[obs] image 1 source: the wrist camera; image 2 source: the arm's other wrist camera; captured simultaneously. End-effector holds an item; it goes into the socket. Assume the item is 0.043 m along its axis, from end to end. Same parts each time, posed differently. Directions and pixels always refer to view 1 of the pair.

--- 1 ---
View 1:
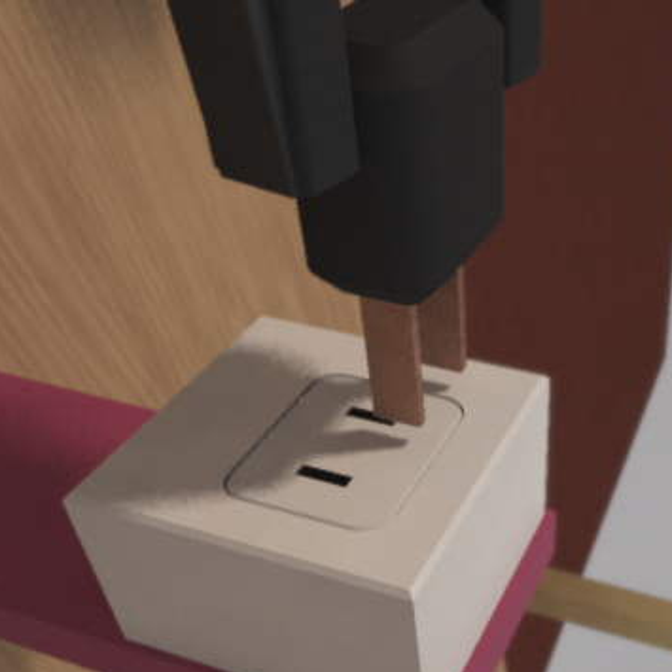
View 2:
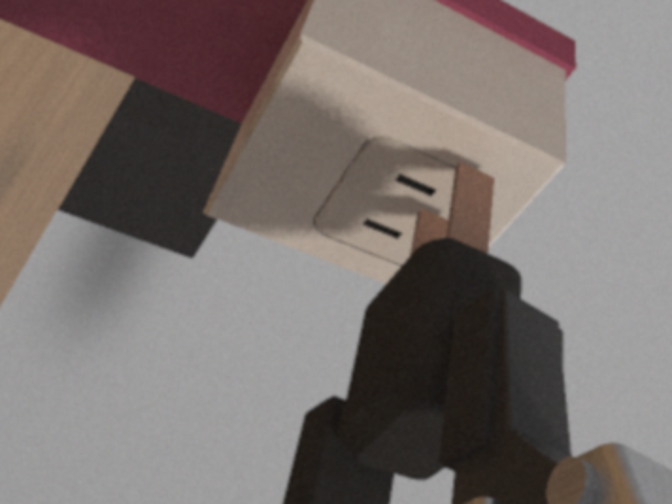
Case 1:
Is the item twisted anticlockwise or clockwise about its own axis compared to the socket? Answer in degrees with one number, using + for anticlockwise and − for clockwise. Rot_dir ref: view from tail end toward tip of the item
-1
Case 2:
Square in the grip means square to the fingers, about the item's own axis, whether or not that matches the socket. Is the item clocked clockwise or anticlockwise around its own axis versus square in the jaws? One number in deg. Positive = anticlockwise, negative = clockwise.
11
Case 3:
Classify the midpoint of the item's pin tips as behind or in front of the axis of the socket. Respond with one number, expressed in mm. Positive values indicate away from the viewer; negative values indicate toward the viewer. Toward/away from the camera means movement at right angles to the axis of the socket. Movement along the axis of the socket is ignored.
6.2
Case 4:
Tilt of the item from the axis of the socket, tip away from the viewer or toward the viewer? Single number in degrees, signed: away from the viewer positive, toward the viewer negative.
0
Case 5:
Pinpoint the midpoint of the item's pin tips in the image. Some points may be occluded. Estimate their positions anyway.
[421, 393]
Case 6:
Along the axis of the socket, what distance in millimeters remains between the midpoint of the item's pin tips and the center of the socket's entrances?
2.3 mm

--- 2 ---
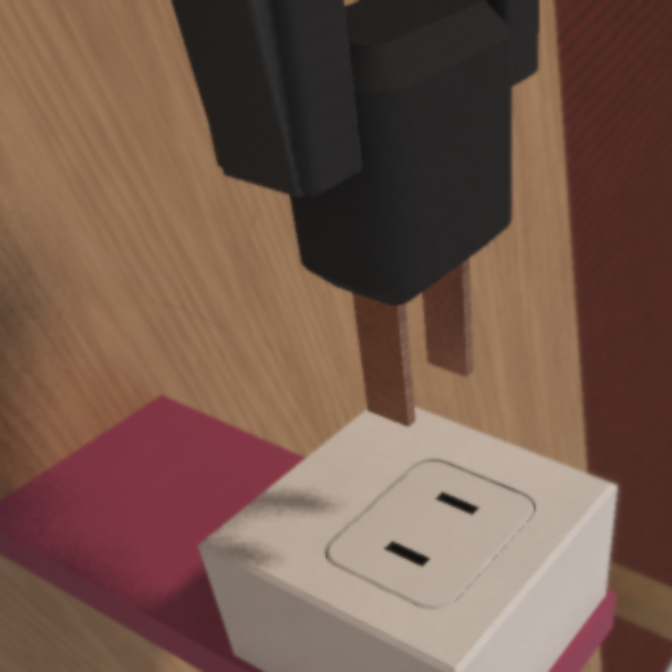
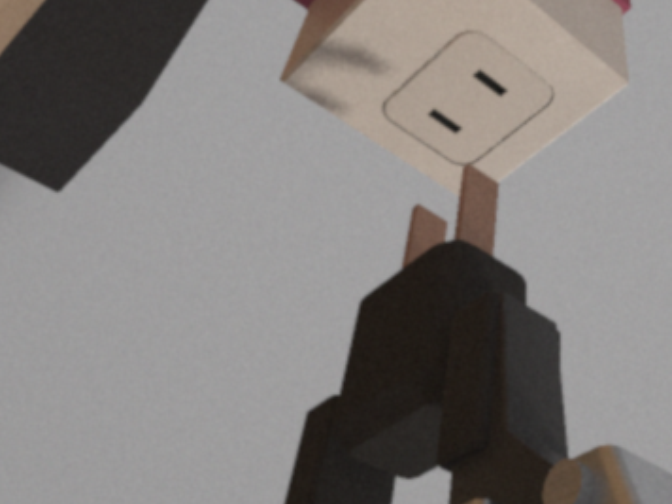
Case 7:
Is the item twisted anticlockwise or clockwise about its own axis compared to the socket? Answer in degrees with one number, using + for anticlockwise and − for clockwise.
0
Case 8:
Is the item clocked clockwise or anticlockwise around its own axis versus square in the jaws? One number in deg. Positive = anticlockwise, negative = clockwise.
0
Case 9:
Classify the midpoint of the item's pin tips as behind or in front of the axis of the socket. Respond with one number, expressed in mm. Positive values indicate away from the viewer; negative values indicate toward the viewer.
0.0
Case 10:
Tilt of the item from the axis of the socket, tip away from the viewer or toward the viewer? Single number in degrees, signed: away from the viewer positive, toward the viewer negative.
0
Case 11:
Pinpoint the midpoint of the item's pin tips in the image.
[421, 393]
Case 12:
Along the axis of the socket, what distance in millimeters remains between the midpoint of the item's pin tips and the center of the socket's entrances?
23.6 mm

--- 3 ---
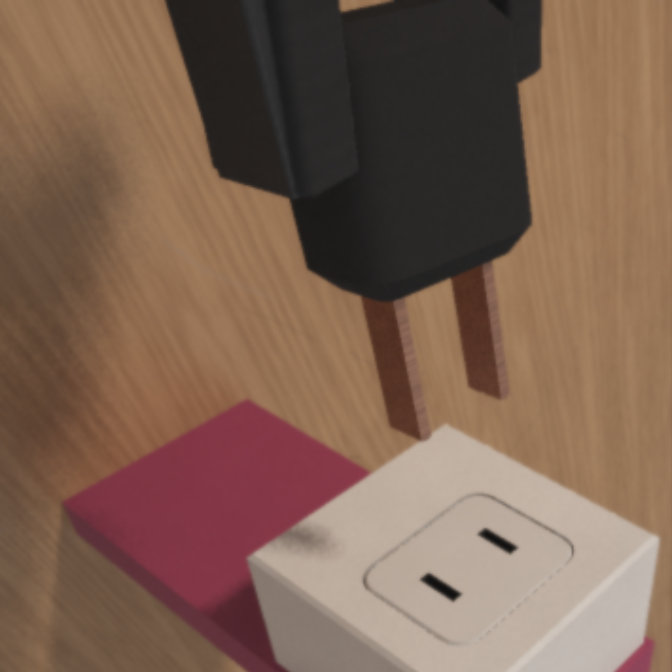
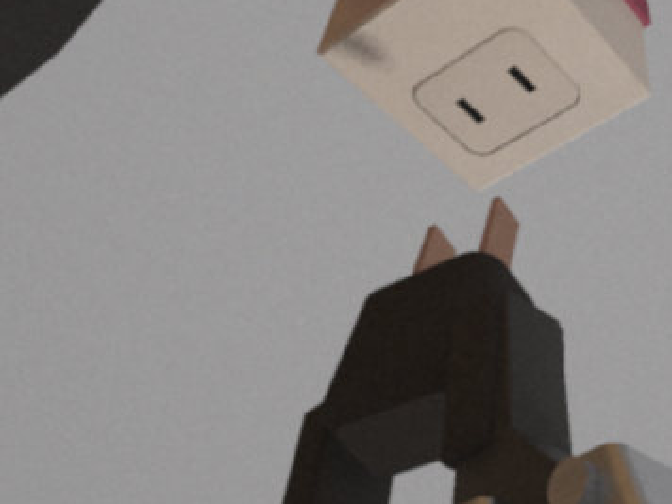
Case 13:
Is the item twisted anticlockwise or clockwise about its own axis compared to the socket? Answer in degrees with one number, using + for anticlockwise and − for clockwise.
-6
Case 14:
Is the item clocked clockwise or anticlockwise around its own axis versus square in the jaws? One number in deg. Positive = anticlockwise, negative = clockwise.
-14
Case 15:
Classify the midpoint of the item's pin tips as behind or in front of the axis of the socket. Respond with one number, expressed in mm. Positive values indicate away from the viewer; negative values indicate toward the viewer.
-3.7
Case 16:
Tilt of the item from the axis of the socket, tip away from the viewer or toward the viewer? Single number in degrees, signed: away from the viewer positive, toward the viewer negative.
-10
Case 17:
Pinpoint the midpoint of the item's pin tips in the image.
[451, 413]
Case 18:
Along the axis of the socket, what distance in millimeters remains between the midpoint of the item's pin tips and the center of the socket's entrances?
30.1 mm

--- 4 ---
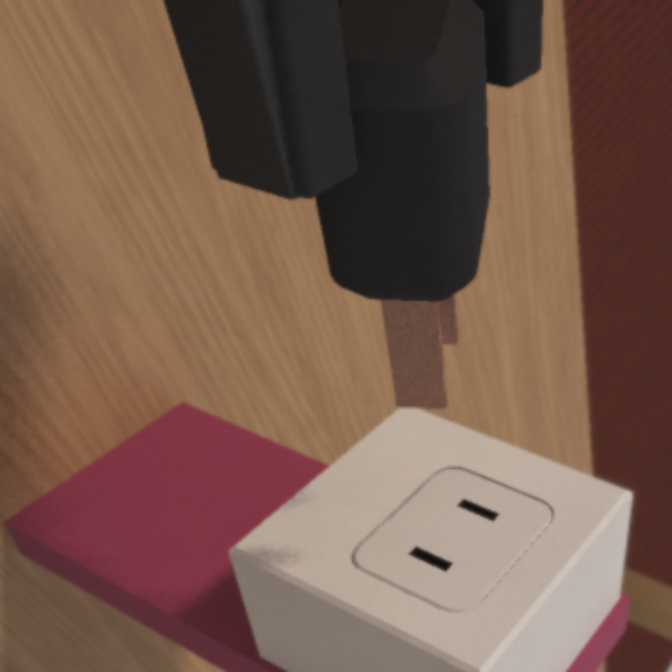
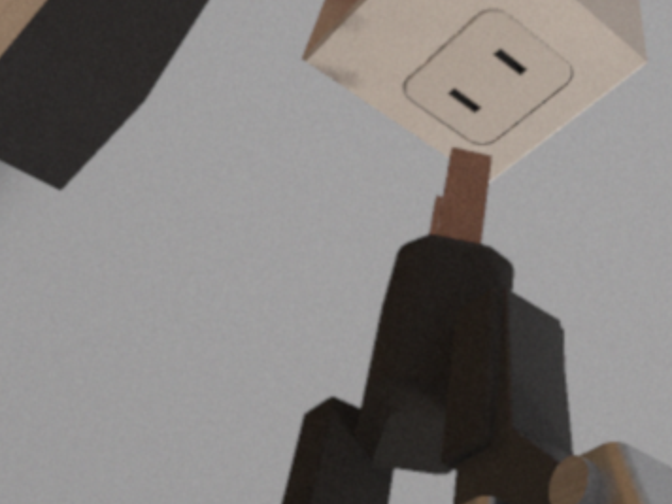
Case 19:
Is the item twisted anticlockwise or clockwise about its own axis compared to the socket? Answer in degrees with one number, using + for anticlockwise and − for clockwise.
28
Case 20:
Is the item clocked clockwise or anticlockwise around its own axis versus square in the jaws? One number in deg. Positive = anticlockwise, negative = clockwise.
28
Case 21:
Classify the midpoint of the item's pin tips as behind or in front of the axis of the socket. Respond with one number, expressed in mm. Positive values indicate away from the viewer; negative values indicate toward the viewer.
1.8
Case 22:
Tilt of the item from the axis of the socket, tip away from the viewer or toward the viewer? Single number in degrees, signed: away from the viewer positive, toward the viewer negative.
7
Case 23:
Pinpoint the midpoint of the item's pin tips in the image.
[428, 373]
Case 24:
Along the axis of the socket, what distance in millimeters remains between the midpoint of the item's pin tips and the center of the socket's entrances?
27.5 mm
